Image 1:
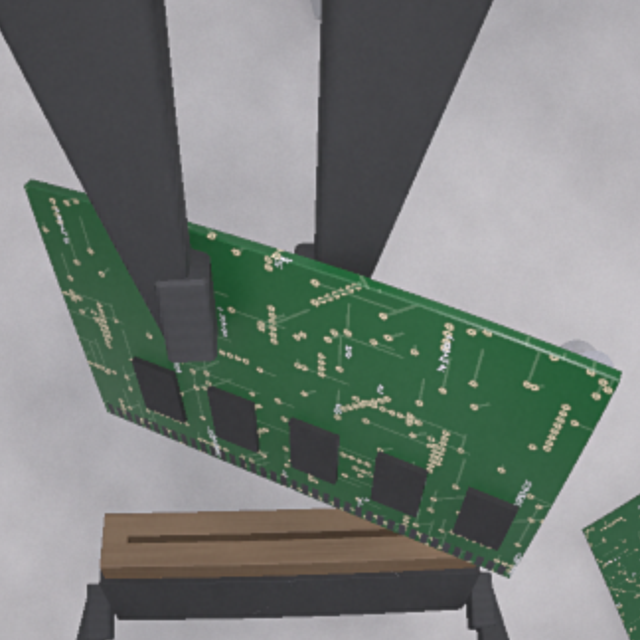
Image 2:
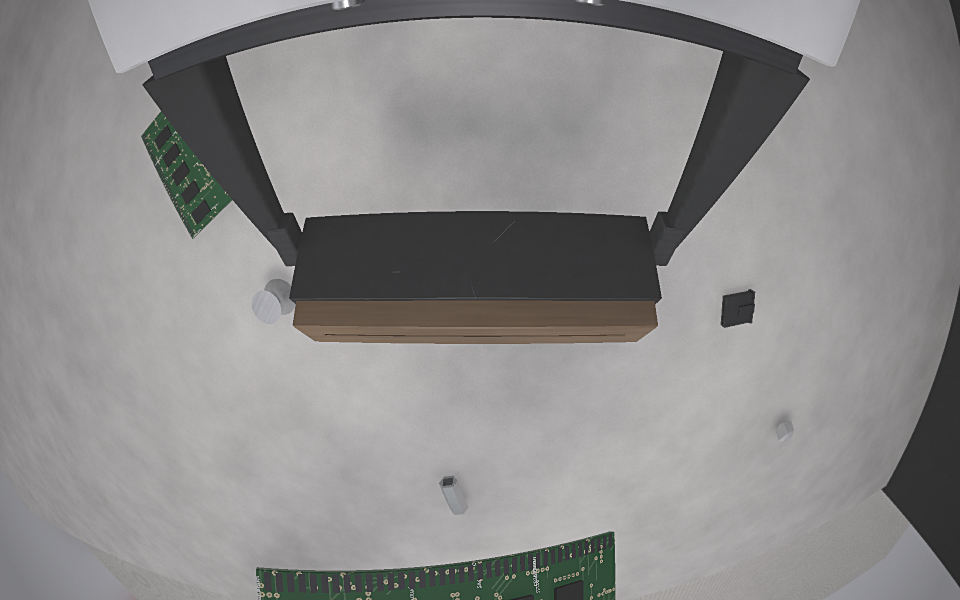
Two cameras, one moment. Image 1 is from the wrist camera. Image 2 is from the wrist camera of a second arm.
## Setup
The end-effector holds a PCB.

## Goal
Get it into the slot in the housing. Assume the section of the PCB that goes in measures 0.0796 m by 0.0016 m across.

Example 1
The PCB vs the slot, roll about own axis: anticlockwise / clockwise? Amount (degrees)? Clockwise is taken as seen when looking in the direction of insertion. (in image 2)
clockwise, 28 degrees
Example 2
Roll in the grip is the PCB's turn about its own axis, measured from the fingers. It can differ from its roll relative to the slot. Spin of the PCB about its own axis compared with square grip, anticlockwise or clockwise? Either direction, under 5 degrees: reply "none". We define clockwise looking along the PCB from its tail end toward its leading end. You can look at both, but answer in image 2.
clockwise
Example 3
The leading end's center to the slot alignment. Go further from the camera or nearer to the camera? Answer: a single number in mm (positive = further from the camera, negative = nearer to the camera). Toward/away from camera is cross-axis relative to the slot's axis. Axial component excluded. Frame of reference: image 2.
+17.3
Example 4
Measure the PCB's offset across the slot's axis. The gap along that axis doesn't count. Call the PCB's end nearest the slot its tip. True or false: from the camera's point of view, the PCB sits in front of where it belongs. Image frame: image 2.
True
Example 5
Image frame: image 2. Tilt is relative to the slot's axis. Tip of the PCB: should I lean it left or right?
Right.
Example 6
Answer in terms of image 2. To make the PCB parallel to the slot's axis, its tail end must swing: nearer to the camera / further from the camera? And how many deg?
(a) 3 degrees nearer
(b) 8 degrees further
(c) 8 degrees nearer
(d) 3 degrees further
d
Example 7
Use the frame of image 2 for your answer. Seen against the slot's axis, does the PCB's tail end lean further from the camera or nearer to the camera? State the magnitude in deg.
nearer, 3 degrees
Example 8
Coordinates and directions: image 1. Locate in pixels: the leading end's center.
(297, 488)
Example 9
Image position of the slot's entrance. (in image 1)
(289, 535)
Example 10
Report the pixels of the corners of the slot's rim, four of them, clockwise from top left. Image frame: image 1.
(133, 535), (444, 526), (445, 533), (132, 542)
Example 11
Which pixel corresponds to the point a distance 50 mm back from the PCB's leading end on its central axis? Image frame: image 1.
(289, 290)
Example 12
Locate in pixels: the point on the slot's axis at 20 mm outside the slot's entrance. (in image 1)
(289, 493)
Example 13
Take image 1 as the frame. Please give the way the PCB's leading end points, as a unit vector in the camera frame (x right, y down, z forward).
[0.02, 0.51, 0.86]
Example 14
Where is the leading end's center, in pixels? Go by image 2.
(467, 562)
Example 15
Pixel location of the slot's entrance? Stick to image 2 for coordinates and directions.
(474, 336)
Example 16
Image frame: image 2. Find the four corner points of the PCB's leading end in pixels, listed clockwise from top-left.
(266, 567), (605, 532), (609, 532), (265, 570)
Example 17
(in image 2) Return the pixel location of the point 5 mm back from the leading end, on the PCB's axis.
(468, 584)
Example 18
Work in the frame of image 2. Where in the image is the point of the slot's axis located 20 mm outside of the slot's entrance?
(473, 416)
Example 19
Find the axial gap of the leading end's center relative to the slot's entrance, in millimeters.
51.2 mm
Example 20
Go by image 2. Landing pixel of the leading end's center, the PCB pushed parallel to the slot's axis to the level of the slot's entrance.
(468, 315)
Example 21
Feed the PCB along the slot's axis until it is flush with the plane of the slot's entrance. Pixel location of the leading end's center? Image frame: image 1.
(295, 601)
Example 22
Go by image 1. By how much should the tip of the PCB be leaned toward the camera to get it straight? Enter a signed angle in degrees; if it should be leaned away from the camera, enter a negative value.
3°
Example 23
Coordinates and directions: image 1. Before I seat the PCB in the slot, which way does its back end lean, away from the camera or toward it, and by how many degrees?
Toward the camera, by 3 degrees.
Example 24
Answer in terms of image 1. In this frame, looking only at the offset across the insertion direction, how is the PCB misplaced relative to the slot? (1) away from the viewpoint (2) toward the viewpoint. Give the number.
2
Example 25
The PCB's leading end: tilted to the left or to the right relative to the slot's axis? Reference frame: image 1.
right
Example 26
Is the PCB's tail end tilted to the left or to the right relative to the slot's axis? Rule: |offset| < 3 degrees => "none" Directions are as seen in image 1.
none
